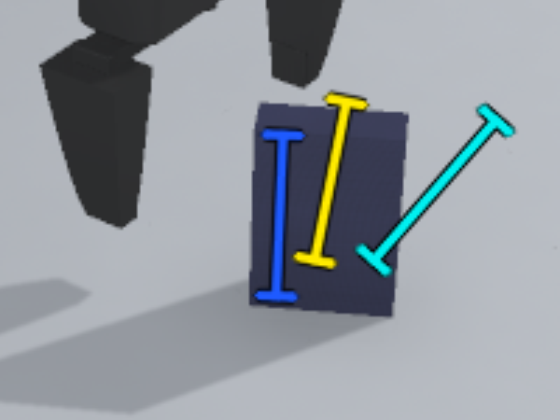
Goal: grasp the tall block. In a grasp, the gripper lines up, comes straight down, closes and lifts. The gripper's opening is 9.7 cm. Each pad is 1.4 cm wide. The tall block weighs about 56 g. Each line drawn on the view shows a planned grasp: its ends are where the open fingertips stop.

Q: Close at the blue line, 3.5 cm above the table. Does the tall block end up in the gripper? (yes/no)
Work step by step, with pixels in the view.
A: Open fingertips: (276, 296) and (283, 135)
Way in: clear.
The fingers overlap it by 3.8 cm from their tips.
Width at the pads: 1.7 cm
Once gripped, the pads press on it head-on.
Weight: about 56 g
Center of mass: (327, 211), 1.6 cm horizontally from the middle of where it's gripped
The pads can hold that.
Answer: yes
